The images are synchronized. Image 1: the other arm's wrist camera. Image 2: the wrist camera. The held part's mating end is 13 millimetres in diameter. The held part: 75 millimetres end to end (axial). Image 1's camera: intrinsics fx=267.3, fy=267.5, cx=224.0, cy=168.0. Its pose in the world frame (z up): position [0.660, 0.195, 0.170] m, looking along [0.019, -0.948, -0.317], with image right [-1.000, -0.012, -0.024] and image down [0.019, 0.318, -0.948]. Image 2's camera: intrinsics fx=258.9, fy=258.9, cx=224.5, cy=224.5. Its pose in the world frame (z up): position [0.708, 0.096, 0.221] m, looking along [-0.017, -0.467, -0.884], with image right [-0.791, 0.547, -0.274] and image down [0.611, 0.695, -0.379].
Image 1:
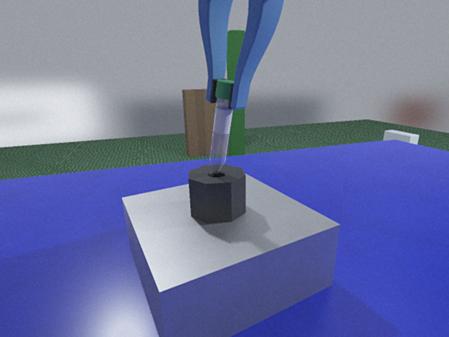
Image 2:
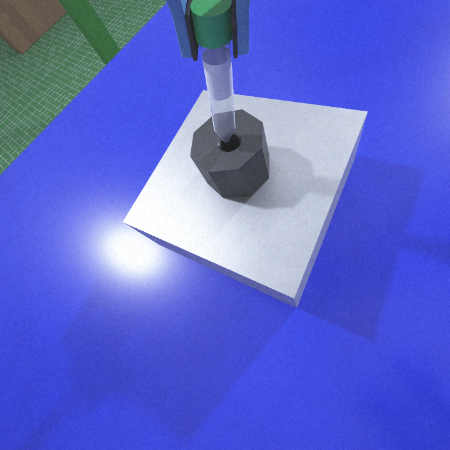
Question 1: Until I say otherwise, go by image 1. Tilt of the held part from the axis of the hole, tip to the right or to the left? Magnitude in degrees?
left, 8.5°

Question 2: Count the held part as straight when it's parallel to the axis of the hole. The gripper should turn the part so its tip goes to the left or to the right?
So the tip goes to the right.

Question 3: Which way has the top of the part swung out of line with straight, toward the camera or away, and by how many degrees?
Toward the camera, 7.5°

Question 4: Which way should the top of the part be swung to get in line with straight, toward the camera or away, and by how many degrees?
Away from the camera, 7.5°

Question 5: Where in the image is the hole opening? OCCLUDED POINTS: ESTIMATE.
(216, 174)

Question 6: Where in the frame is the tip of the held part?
(215, 172)

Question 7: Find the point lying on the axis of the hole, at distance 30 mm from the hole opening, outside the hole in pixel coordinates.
(215, 139)

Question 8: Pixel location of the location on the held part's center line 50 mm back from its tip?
(223, 115)

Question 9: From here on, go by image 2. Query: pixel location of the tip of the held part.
(226, 140)

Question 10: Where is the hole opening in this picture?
(229, 142)

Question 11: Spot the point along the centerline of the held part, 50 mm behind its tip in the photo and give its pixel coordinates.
(217, 67)

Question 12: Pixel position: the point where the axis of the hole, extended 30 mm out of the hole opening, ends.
(215, 105)

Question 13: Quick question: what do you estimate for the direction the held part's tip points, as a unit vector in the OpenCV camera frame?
[0.08, 0.38, 0.92]

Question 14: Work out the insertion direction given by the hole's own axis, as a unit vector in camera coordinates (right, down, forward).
[0.27, 0.38, 0.88]

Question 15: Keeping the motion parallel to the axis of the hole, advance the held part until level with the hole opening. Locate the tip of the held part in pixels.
(226, 141)

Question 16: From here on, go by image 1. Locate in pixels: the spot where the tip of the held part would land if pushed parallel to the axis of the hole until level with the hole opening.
(215, 173)
